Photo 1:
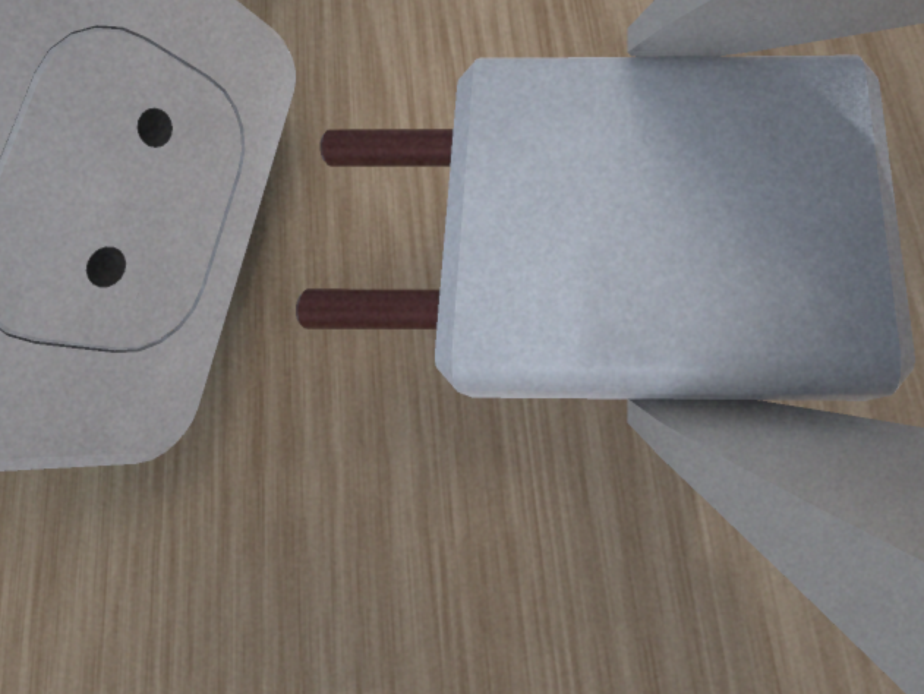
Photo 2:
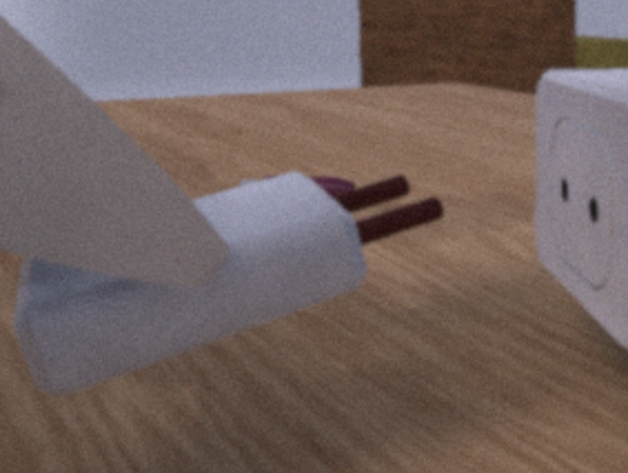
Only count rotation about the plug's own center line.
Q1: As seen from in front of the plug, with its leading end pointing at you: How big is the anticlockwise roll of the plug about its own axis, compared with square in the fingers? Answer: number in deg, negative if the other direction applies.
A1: 18.1
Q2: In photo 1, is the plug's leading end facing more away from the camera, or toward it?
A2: Away
